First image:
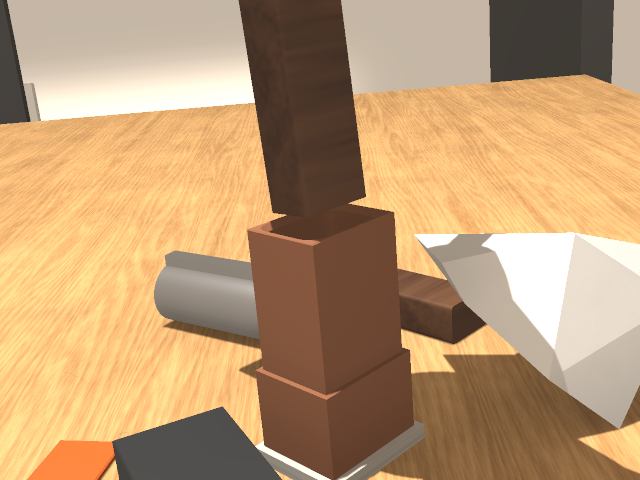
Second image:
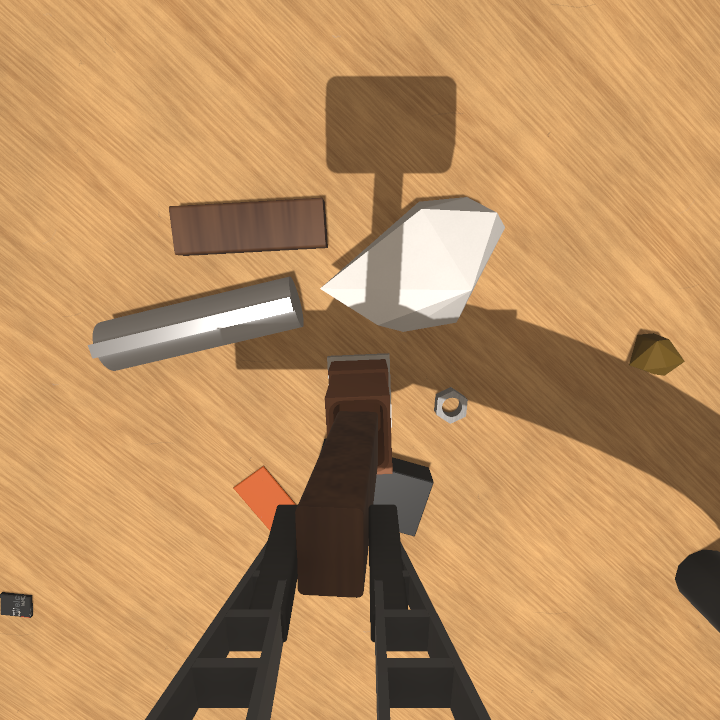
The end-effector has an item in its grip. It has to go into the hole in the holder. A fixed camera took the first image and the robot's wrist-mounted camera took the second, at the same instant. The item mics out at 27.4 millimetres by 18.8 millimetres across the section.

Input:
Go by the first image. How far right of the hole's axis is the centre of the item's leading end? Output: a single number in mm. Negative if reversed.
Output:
-0.1
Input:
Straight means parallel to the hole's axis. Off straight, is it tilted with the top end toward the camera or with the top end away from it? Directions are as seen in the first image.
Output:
Top away
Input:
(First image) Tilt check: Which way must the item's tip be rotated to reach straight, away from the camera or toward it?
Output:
The tip must be rotated 3° away from the camera.
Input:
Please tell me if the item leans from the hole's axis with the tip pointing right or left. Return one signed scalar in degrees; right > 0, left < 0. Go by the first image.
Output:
3
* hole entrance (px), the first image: (321, 220)
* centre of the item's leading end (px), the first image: (319, 204)
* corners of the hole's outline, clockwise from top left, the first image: (261, 227), (329, 203), (379, 212), (312, 239)
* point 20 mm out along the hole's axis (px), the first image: (316, 161)
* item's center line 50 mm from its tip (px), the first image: (297, 51)
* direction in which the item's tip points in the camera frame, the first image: [0.14, 0.96, 0.26]
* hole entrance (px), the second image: (359, 436)
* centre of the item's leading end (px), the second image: (357, 439)
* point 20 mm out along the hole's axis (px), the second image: (358, 452)
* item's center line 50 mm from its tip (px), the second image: (345, 489)
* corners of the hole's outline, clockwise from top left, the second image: (332, 405), (382, 403), (385, 467), (336, 469)
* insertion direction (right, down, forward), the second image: [0.00, -0.19, 0.98]
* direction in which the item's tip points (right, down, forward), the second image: [0.08, -0.20, 0.98]
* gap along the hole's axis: 5.2 mm
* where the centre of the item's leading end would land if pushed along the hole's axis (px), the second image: (357, 435)
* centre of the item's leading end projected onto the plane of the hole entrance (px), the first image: (320, 219)
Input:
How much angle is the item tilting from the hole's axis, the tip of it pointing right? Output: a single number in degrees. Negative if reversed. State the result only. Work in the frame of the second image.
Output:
4
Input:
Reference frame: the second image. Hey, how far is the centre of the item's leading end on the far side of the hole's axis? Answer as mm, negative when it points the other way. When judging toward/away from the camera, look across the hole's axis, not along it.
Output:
-0.5
